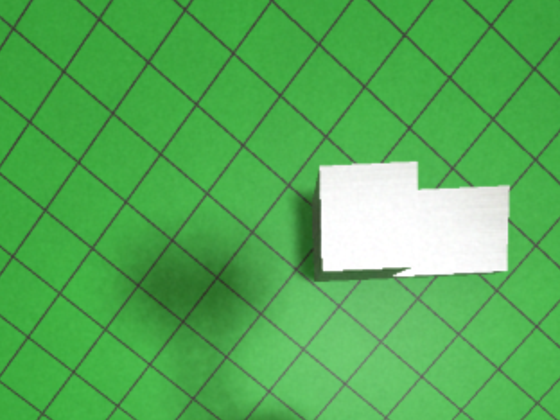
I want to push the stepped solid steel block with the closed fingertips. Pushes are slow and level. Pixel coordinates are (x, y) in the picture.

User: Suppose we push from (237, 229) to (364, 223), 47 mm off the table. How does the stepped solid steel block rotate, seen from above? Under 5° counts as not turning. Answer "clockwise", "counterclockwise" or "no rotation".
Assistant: no rotation

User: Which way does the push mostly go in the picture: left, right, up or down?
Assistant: right
